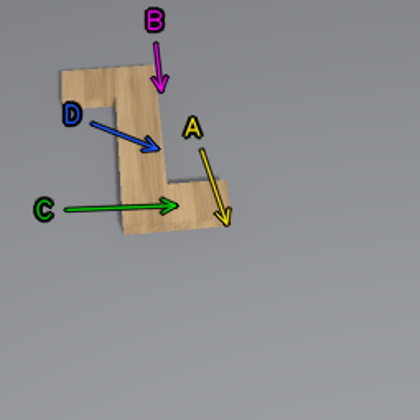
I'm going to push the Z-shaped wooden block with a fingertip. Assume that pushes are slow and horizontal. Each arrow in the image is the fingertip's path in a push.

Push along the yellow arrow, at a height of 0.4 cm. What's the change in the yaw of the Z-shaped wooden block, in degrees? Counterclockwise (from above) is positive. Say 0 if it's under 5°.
-12

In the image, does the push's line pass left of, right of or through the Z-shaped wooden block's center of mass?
Right of it

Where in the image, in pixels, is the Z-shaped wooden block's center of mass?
[140, 142]

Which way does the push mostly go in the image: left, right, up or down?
down

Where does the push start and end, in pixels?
From [201, 150] to [226, 223]
